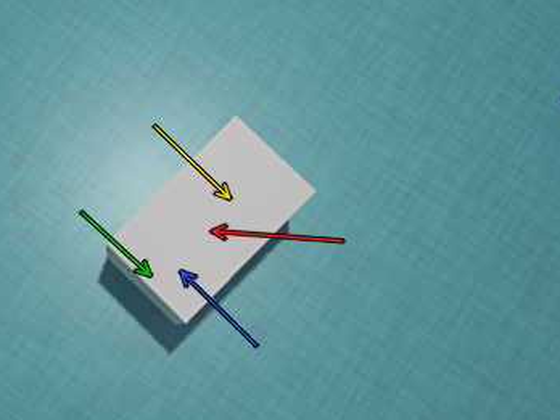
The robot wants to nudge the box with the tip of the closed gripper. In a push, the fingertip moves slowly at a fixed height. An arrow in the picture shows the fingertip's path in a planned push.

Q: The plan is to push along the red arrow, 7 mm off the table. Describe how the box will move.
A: It slides, and turns counterclockwise by about 35° (seen from above).
